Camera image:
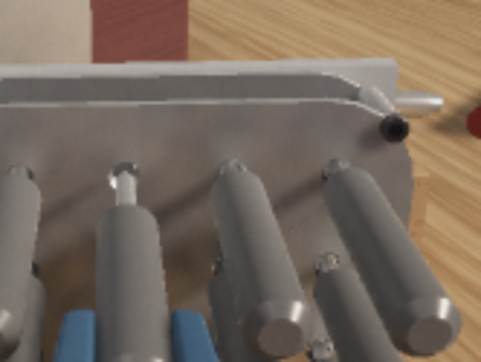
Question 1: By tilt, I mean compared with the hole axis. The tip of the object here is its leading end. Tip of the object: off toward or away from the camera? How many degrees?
Away, 2°
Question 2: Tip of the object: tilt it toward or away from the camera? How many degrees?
Toward, 2°
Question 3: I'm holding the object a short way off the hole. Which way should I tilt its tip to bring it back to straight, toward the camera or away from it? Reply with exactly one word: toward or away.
toward
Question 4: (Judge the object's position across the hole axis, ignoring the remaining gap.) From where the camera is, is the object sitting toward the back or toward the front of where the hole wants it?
front
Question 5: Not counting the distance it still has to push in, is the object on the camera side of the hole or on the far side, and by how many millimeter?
On the camera side, 1 mm.
